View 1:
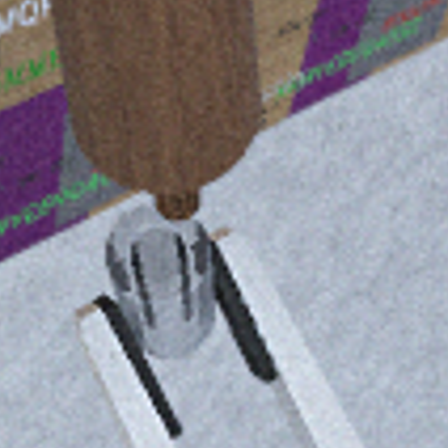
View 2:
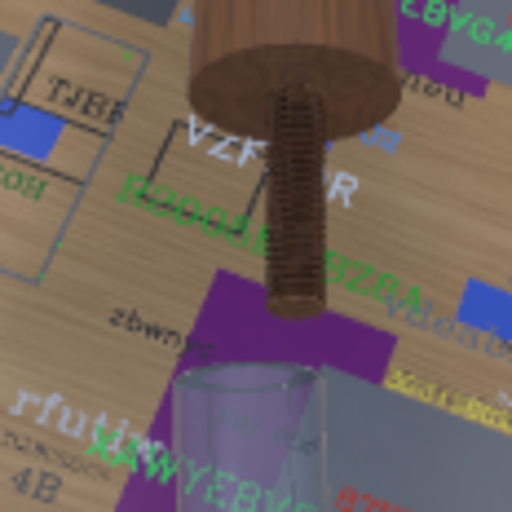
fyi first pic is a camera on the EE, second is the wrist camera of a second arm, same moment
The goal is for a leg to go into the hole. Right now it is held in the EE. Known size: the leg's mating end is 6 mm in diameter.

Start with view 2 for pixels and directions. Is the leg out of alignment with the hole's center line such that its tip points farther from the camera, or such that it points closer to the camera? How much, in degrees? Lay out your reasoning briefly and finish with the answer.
Tip at [296, 310]
20 mm back along its center line: [295, 117]
If it were straight, that would be at [288, 111]
The difference has a component of 5.8 px farther from the camera
At about 4.05 px/mm, that's 5.8 / 4.05 = 1.4 mm
Its tail end leans asin(1.4 / 20) = 4° that way, so its tip points closer to the camera
Answer: 4° closer

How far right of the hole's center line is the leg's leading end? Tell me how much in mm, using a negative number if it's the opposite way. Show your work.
Tip at [296, 310], hole at [248, 377]
Gap along the axis ≈ 6.8 mm
Pushed straight in, it lands at [299, 380]
Its miss has a component of 50.3 px right
Scale that way ≈ 10.78 px/mm
Offset = 50.3 / 10.78 = 4.7 mm
Answer: 4.7

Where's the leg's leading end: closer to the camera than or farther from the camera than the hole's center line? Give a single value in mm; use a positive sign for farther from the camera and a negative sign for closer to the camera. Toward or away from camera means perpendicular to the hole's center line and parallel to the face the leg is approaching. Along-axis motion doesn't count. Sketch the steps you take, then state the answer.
View 2: tip at [296, 310], hole at [248, 377]
View 1: tip at [177, 201], hole at [158, 252]
Let g be the gap along the axis, d the offset away from view 2's camera, and s the offset to the right in view 2
s ≈ 4.7 mm
In view 2 it looks 6.3 mm out along the axis: 0.98 g - 0.22 d = 6.3
In view 1 it looks 5.7 mm out along the axis: 0.36 g + 0.86 d + 0.37 s = 5.7
Solving: g = 6.8 mm, d = 1.8 mm
Answer: 1.8
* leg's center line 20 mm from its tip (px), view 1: [166, 116]
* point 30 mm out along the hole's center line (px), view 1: [140, 152]
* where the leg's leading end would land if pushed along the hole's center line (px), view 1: [180, 221]

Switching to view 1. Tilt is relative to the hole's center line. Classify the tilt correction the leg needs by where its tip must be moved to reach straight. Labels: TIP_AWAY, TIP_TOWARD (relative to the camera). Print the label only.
TIP_AWAY
